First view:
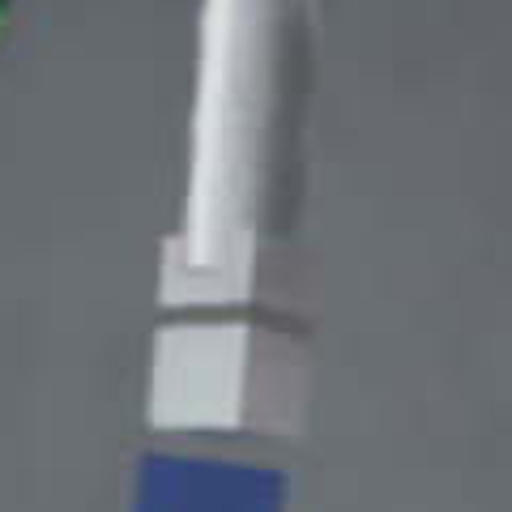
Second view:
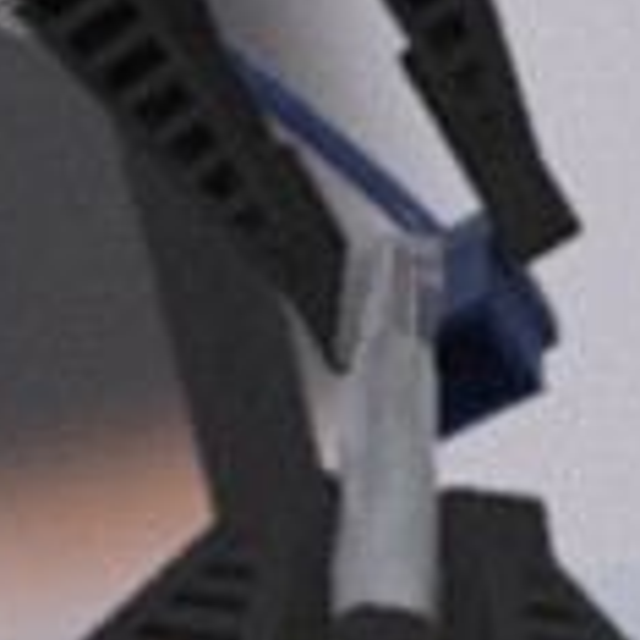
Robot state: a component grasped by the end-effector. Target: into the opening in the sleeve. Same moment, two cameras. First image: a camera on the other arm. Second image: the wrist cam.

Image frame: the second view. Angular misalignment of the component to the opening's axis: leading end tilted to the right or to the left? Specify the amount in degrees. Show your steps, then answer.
Leading end at (390, 273)
50 mm back along its center line: (381, 498)
If it were straight, that would be at (354, 514)
The difference has a component of 26.0 px to the right
At about 14.02 px/mm, that's 26.0 / 14.02 = 1.9 mm
Its tail end leans asin(1.9 / 50) = 2° that way, so its leading end points to the left
=> left, 2 degrees

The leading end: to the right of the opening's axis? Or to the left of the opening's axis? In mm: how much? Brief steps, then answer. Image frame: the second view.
Leading end at (390, 273), opening at (463, 370)
Gap along the axis ≈ 2.1 mm
Pushed straight in, it lands at (391, 266)
Its miss has a component of 80.4 px to the left
Scale that way ≈ 10.05 px/mm
Offset = 80.4 / 10.05 = 8.0 mm
=> left, 8.0 mm

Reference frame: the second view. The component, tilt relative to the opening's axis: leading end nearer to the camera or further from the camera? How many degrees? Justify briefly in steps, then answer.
If it were straight, the component would be seen about 20° from end-on
It's seen about 19° from end-on
Its tail end leans 20 - 19 = 1° nearer to the camera, so its leading end points further from the camera
=> further, 1 degree

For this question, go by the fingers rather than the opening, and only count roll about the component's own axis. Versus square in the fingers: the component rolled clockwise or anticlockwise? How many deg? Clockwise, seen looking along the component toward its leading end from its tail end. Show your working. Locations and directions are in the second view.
Across its leading end, its midline runs from (348, 268) to (432, 279)
Square in the fingers, that would run from (348, 268) to (432, 279)
So it's rolled about 0°
=> 0 degrees

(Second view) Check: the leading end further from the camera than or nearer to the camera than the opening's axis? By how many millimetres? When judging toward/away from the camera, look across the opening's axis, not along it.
nearer, 10.4 mm
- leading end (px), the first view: (227, 432)
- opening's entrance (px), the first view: (214, 465)
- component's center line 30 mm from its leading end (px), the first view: (259, 51)
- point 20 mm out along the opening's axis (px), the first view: (244, 240)
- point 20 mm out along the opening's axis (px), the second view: (460, 458)
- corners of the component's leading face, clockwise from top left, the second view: (353, 228), (437, 238), (426, 318), (343, 308)
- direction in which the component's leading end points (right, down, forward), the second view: [0.07, -0.36, 0.93]
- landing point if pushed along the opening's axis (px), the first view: (223, 459)

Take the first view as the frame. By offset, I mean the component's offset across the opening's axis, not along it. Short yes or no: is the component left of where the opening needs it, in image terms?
No
